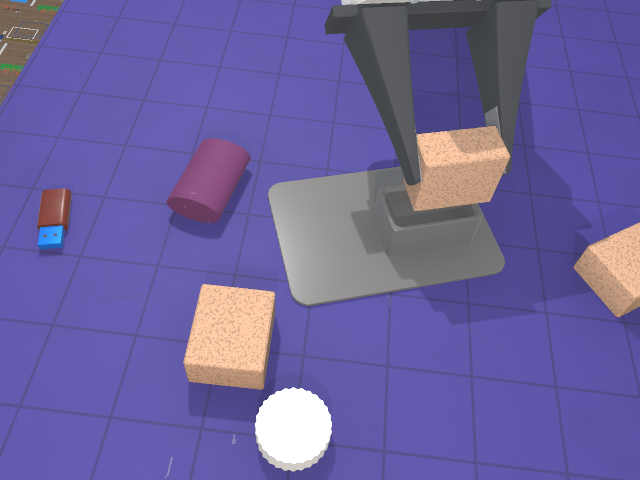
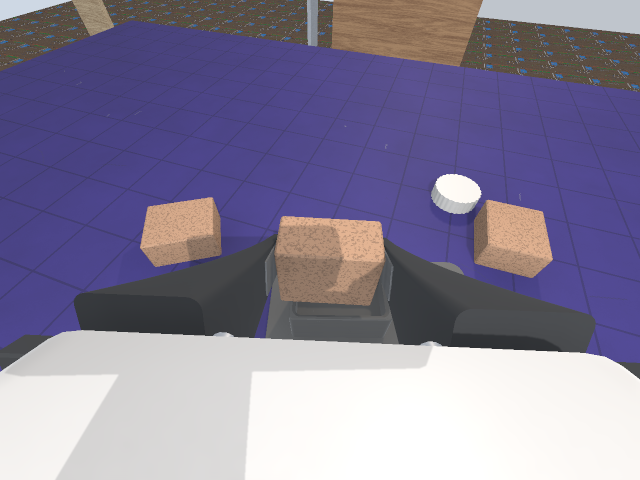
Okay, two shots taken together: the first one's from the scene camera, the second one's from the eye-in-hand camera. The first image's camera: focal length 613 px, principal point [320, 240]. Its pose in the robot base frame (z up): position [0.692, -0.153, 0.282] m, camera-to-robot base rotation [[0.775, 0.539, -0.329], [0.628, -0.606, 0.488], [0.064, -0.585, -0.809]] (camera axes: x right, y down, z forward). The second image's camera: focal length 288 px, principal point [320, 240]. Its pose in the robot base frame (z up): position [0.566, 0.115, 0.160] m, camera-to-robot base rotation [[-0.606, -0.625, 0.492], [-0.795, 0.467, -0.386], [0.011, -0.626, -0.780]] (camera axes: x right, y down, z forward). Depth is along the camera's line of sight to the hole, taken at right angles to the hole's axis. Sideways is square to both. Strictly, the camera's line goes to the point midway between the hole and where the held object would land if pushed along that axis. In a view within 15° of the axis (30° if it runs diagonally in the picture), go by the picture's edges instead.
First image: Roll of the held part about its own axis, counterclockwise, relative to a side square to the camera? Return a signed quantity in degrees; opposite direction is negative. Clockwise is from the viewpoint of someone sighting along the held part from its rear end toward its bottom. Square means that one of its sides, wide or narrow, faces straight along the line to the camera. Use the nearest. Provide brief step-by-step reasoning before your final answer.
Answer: Across its bottom, its midline runs from [409, 195] to [482, 186]
Square to the camera, that would run from [409, 179] to [483, 203]
So it's rolled about 32° counterclockwise
Answer: 32
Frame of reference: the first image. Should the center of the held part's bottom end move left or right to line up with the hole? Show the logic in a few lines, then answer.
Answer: Bottom at [446, 191], hole at [430, 202]
Gap along the axis ≈ 7.7 mm
Pushed straight in, it lands at [443, 200]
Its miss has a component of 11.5 px right
Scale that way ≈ 1.85 px/mm
Offset = 11.5 / 1.85 = 6.2 mm
Answer: Left
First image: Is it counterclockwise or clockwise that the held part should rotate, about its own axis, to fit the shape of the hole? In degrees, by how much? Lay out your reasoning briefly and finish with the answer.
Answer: Across its bottom, its midline runs from [409, 195] to [482, 186]
Matched to the hole, that would run from [410, 197] to [482, 185]
So it's rolled about 2° clockwise
Answer: Counterclockwise, 2°
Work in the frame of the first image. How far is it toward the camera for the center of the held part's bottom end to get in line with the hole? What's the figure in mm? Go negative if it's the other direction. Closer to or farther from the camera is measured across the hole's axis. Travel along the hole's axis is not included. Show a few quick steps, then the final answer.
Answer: The first image: bottom at [446, 191], hole at [430, 202]
The second image: bottom at [326, 284], hole at [340, 292]
Let g be the gap along the axis, d the offset away from the first image's camera, and s the offset to the right in the first image
s ≈ 6.2 mm
In the first image it looks 8.1 mm out along the axis: 0.66 g + 0.75 d - 0.01 s = 8.1
In the second image it looks 2.7 mm out along the axis: 0.48 g - 0.79 d + 0.37 s = 2.7
Solving: g = 7.7 mm, d = 4.1 mm
Answer: 4.1
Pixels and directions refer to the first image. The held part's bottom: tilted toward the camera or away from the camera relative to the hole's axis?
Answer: Away
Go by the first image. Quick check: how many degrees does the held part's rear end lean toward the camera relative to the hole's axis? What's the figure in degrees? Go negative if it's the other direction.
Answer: 2
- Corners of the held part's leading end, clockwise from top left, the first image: [404, 181], [476, 172], [488, 201], [414, 210]
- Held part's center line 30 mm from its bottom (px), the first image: [459, 153]
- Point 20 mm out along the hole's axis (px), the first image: [438, 177]
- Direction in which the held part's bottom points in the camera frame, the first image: [-0.05, 0.56, 0.83]
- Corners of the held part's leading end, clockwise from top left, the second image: [287, 265], [366, 270], [368, 304], [282, 299]
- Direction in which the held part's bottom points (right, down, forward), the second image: [-0.03, 0.65, 0.76]
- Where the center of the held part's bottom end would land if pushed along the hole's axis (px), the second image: [325, 291]
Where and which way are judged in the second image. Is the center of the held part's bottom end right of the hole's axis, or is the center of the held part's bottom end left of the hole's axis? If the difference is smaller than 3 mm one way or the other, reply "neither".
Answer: Left
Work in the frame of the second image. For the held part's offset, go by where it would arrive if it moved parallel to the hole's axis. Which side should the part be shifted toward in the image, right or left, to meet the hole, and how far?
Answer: Right, 7.4 mm
